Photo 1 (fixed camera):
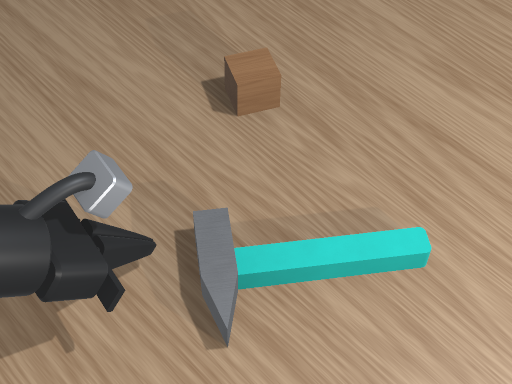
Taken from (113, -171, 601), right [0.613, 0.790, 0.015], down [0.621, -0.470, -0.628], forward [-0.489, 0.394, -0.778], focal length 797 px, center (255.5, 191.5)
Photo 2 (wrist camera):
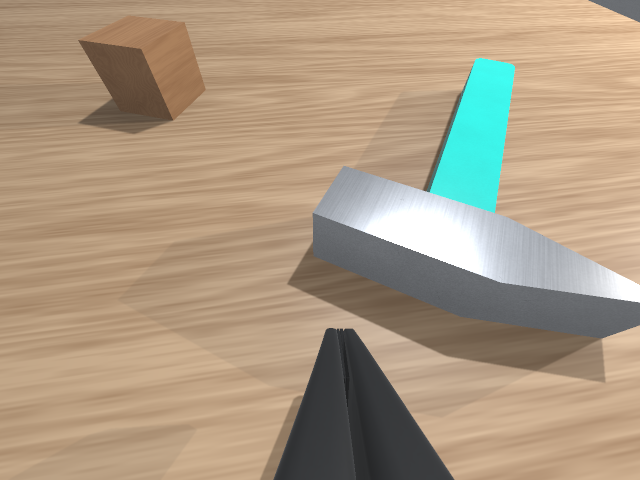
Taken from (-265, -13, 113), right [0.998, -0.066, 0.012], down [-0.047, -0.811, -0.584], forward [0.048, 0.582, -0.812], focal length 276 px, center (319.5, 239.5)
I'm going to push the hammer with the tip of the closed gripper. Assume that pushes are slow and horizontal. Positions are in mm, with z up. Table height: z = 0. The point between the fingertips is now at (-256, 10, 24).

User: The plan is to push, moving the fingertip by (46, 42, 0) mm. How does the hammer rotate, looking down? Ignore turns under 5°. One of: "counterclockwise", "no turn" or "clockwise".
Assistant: no turn
